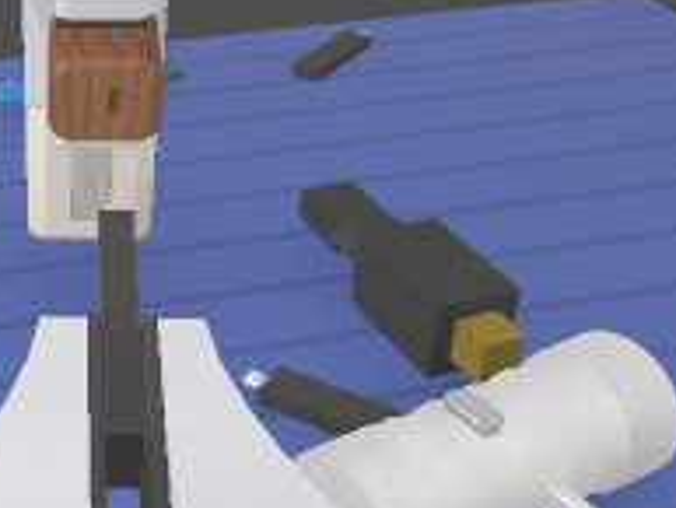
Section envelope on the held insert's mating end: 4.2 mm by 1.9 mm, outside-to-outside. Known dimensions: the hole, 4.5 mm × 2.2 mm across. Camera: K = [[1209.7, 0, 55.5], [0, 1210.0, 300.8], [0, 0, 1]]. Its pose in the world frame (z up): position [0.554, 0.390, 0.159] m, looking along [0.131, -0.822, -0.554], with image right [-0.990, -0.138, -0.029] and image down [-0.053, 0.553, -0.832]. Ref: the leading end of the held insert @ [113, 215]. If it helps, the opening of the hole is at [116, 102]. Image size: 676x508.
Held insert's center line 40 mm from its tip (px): [122, 454]
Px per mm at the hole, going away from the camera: 5.9
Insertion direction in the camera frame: [0.01, -0.67, 0.74]
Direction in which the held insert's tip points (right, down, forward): [0.01, -0.69, 0.72]
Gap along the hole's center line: 24.6 mm
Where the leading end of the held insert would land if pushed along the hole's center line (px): [109, 112]
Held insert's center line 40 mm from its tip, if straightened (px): [123, 447]
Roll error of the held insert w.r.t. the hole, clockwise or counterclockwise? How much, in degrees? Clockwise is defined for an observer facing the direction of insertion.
Hard to tell from this view: somewhere between 10.0° clockwise and 23.0° counterclockwise. I'd look again from closer, or from another side.
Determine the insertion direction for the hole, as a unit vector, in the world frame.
[0.12, -0.98, 0.14]
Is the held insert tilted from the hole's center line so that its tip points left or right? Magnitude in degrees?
Right, 0.2°
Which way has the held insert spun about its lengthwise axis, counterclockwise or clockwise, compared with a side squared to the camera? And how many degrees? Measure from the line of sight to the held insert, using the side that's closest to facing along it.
Unclear from this view: probably between 26.0° clockwise and 8.0° counterclockwise. I'd look again from closer, or from another side.
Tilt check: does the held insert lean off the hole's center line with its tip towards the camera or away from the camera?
Towards
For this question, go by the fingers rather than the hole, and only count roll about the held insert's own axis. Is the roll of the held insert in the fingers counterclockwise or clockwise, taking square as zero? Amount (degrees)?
Unclear from this view: probably between 23.0° clockwise and 10.0° counterclockwise. A closer look or another angle would help.
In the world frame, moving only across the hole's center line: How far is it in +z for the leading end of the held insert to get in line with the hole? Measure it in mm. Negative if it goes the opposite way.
+1.7
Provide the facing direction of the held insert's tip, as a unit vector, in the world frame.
[0.12, -0.98, 0.17]
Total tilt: 1.6°
